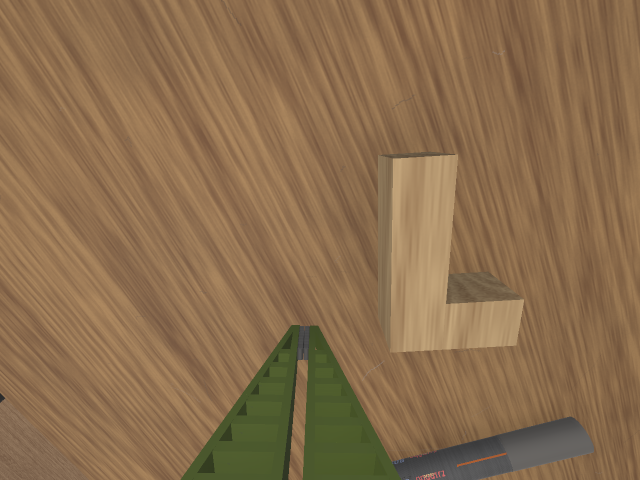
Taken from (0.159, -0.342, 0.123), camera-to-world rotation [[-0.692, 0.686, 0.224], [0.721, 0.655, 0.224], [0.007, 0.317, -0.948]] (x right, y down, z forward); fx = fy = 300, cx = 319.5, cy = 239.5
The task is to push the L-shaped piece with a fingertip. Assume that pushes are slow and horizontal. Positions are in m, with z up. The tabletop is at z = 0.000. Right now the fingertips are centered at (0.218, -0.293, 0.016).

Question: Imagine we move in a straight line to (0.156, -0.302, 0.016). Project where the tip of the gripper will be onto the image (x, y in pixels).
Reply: (401, 213)

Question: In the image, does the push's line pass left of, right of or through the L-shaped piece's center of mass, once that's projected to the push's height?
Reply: Left of it

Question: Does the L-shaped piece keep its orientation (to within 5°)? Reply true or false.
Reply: false
